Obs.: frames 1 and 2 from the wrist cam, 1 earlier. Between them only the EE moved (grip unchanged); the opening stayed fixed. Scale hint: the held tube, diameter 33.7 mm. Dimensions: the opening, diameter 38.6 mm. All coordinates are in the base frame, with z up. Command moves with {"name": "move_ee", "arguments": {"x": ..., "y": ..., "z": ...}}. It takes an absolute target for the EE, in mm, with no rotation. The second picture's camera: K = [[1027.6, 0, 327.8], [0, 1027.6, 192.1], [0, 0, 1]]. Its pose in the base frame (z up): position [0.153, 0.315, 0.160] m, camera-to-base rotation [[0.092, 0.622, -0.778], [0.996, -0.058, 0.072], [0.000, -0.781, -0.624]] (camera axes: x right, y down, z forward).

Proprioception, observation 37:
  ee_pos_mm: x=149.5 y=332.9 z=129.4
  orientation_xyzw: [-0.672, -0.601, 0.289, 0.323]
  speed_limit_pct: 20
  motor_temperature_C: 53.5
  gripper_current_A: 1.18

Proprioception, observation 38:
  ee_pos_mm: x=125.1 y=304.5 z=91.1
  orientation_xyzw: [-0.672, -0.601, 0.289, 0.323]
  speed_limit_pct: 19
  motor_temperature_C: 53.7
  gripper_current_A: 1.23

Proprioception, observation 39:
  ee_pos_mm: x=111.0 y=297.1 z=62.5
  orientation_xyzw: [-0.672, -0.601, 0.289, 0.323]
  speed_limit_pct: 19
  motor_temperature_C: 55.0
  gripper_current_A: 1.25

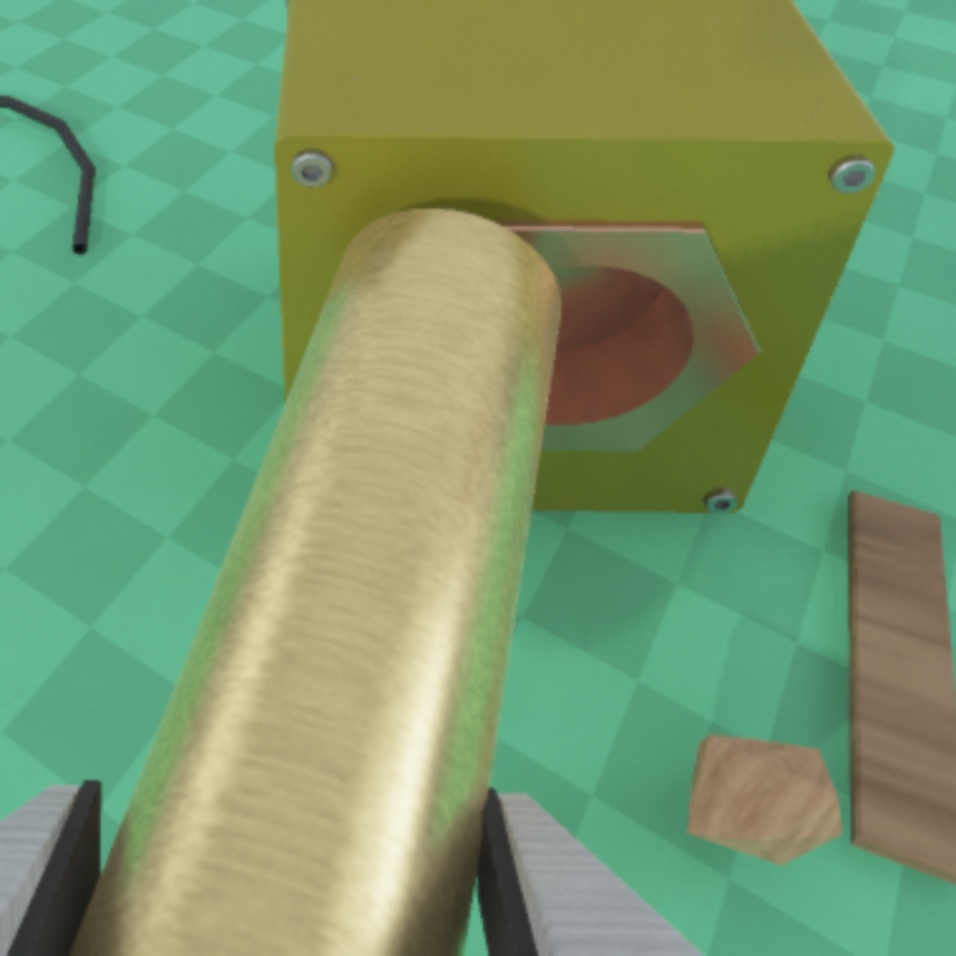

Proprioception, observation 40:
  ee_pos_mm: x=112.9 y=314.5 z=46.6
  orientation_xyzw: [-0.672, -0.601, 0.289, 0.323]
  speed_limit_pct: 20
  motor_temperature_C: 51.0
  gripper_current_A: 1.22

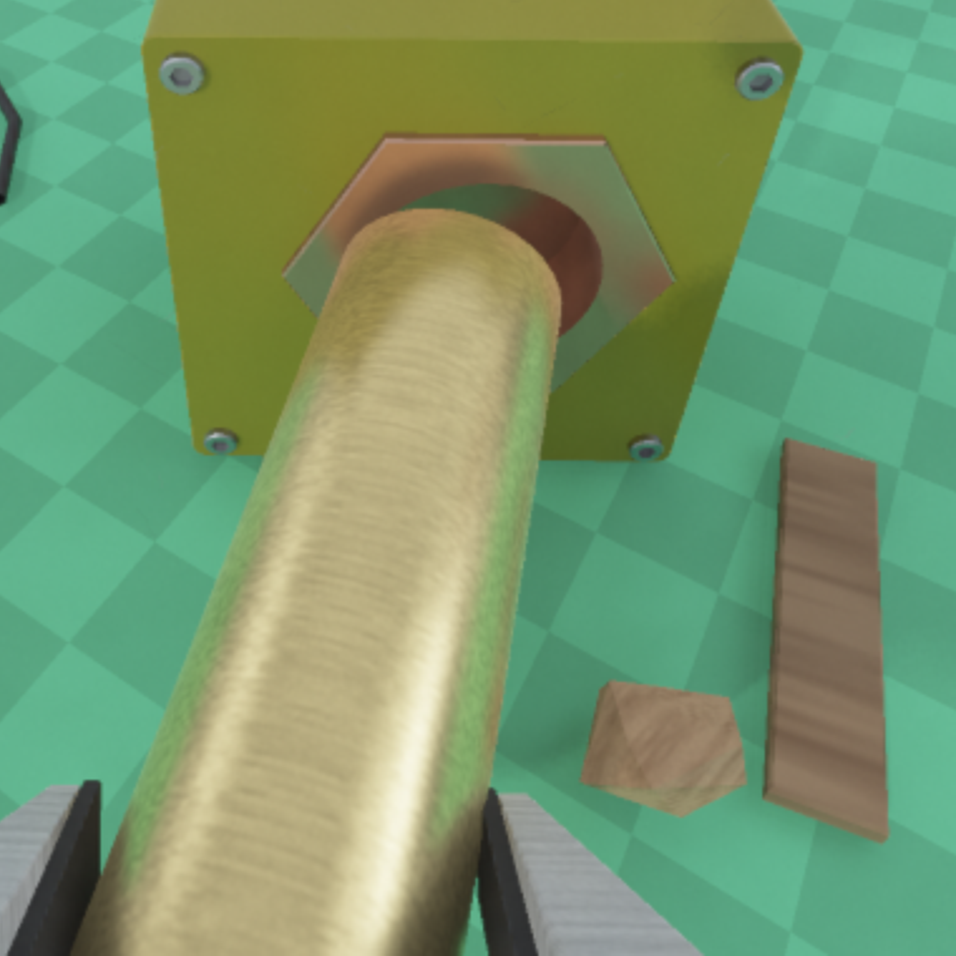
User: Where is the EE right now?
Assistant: x=112.9 y=314.5 z=46.6
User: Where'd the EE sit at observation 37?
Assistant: x=149.5 y=332.9 z=129.4
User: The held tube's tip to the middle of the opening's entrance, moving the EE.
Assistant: {"name": "move_ee", "arguments": {"x": 107.5, "y": 320.5, "z": 44.0}}
